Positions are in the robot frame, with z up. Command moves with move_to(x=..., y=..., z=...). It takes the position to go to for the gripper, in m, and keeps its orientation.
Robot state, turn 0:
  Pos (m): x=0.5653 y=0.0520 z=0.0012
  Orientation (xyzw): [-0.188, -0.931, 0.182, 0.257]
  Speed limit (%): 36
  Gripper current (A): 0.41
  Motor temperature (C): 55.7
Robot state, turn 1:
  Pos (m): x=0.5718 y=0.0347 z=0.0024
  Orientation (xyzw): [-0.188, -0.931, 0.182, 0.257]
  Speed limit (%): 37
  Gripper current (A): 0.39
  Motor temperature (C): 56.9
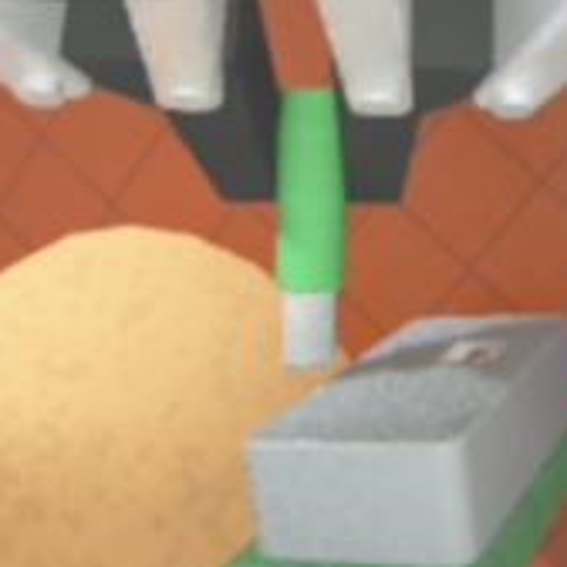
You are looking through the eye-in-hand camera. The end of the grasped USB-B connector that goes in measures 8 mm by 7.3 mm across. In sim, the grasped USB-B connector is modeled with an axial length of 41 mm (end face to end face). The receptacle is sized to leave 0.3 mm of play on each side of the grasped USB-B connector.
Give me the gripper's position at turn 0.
x=0.5653 y=0.0520 z=0.0012
